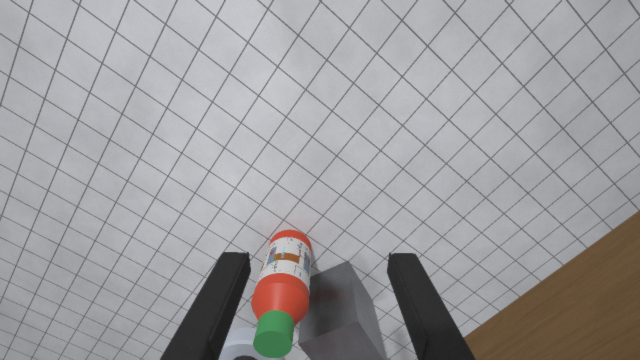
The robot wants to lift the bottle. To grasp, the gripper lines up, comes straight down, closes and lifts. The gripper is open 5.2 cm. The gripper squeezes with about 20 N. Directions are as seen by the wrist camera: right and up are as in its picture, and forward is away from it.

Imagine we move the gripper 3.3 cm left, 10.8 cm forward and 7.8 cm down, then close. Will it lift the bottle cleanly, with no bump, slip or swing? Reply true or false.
true
